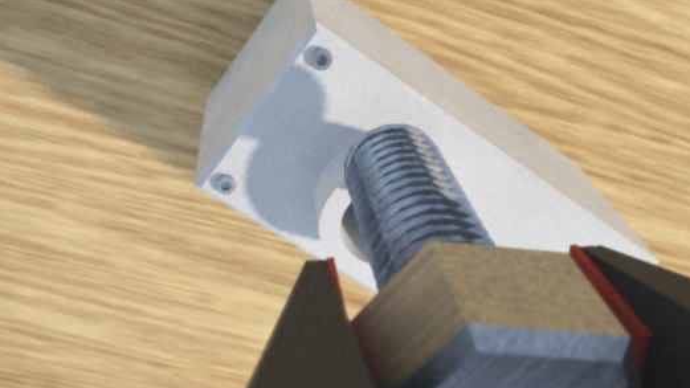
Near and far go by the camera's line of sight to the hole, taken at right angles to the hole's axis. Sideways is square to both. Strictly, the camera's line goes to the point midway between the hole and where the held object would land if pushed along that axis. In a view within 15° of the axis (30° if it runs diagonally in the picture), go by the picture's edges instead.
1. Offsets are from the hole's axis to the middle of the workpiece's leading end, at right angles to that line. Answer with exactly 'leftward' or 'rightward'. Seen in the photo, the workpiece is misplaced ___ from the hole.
rightward
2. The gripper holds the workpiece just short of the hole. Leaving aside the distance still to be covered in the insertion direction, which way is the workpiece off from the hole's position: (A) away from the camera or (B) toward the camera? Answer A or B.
B
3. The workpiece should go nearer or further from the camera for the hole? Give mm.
Further, 16.3 mm.
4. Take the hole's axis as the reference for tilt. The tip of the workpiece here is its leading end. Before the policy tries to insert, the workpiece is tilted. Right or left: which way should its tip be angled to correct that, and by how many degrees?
Right, 2 degrees
